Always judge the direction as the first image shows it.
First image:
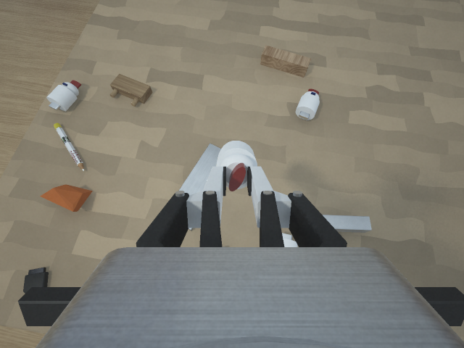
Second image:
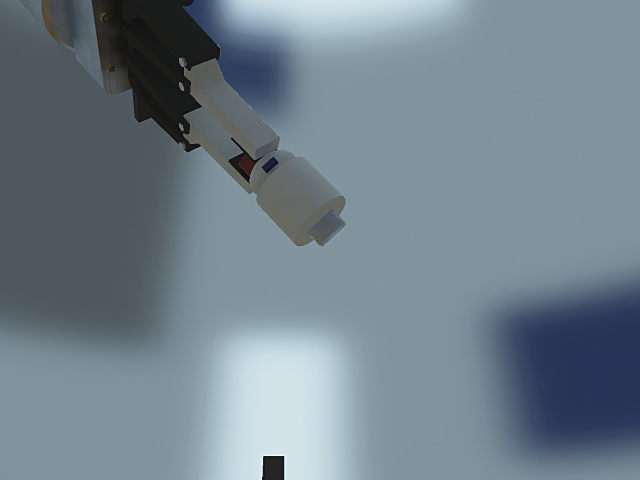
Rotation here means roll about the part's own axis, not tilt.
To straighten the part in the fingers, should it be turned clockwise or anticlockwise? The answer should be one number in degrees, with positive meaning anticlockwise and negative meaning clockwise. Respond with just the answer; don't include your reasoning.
+27

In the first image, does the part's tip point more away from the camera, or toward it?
away
